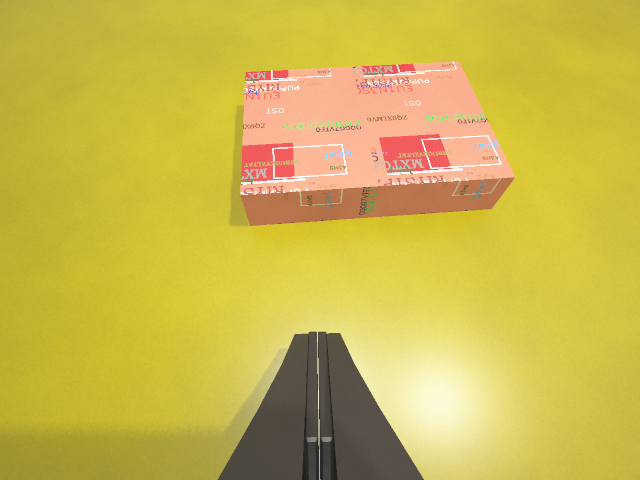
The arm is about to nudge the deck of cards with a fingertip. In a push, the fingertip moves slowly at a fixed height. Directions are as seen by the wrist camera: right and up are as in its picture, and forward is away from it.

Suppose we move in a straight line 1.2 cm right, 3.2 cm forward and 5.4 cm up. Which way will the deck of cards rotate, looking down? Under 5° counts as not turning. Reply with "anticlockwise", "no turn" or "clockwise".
no turn
